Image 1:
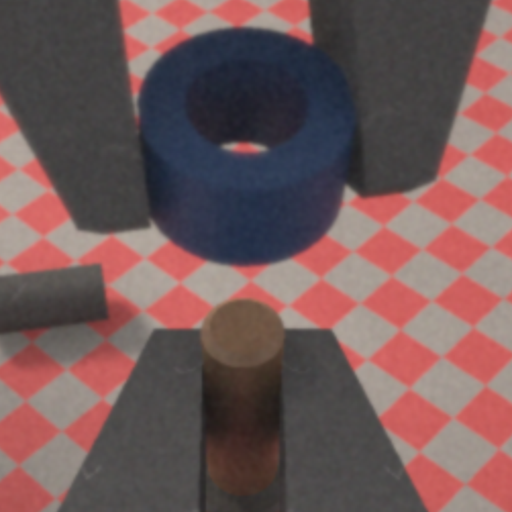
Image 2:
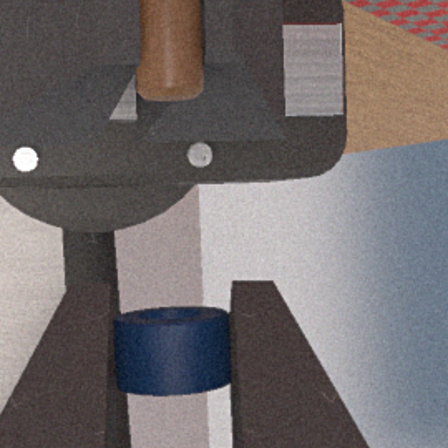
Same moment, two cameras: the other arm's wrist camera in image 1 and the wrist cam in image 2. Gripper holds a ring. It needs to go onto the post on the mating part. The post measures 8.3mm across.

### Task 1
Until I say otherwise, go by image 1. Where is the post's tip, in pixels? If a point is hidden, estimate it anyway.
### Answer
x=242, y=326
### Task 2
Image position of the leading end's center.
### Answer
x=242, y=186
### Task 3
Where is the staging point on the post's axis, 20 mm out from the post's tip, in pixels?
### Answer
x=242, y=194
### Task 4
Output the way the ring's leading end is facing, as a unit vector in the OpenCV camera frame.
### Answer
[-0.03, 0.55, 0.83]
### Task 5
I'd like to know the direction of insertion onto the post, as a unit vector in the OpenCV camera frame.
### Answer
[0.00, 0.57, 0.82]
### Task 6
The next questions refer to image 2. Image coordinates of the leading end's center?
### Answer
x=170, y=314
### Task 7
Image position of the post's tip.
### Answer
x=170, y=98
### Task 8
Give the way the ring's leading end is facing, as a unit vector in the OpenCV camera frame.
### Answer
[-0.06, -0.99, -0.08]
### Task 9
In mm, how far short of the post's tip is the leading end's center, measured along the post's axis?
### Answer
27.7 mm
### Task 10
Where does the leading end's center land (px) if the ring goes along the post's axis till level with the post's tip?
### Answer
x=163, y=103
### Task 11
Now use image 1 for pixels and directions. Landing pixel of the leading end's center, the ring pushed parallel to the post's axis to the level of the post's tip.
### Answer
x=242, y=376
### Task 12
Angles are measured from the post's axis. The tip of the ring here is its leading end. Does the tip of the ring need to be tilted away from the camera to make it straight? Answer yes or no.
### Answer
no
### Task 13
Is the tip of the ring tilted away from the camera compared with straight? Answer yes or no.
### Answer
yes
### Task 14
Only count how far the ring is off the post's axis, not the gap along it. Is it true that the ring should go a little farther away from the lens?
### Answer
Yes
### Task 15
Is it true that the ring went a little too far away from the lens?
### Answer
No
